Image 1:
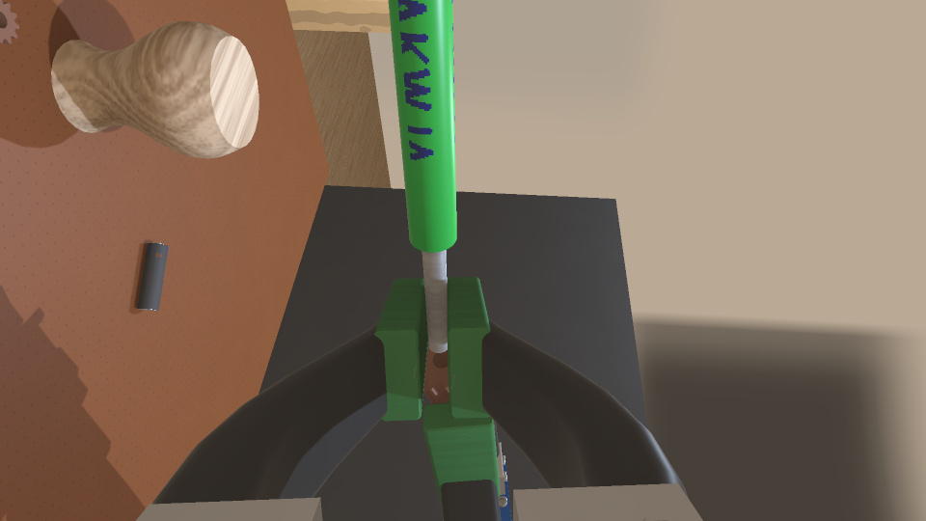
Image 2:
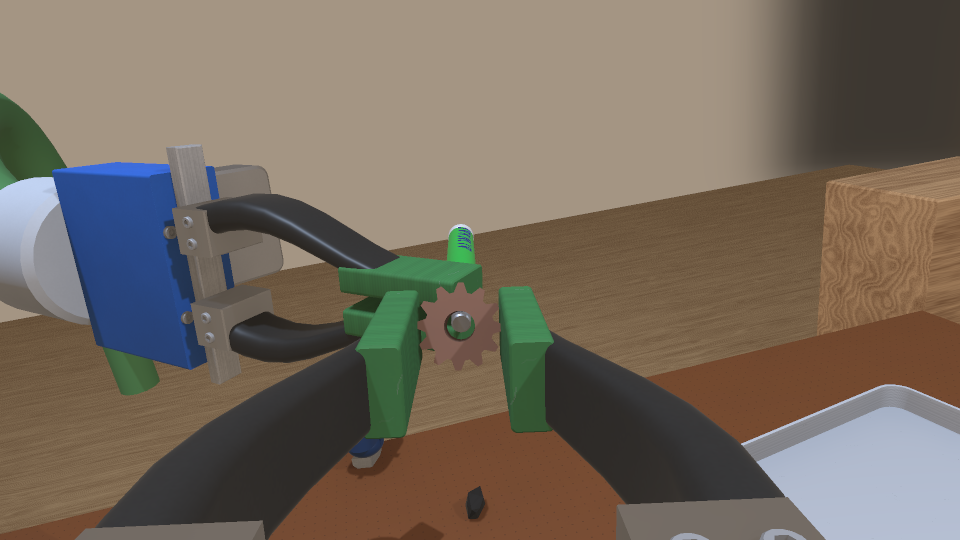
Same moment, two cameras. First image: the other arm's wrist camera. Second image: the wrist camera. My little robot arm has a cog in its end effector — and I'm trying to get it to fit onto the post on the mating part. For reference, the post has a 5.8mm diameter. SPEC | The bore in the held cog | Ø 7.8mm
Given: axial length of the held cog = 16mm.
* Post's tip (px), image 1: [439, 346]
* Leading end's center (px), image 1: [444, 357]
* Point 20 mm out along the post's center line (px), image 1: [441, 388]
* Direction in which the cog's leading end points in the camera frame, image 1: [-0.37, -0.69, -0.62]
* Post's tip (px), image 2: [461, 323]
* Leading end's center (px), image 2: [460, 325]
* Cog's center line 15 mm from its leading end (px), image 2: [459, 326]
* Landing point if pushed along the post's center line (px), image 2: [460, 318]
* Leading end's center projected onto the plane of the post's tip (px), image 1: [444, 346]

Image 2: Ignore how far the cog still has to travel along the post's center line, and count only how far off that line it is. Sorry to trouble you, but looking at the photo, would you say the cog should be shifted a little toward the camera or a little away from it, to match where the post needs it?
away

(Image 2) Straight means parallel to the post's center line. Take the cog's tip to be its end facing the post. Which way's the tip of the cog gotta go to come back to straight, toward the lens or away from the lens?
Toward

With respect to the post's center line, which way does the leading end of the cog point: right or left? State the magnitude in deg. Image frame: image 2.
Right, 1 degree

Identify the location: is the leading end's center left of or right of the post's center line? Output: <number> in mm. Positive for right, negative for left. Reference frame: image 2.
0

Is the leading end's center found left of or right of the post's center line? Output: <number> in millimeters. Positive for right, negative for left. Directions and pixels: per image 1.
2

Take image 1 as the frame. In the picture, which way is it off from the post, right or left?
right

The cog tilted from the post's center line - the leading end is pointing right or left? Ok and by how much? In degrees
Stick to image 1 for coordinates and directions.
Left, 22 degrees

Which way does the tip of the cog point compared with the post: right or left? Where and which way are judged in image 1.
Left
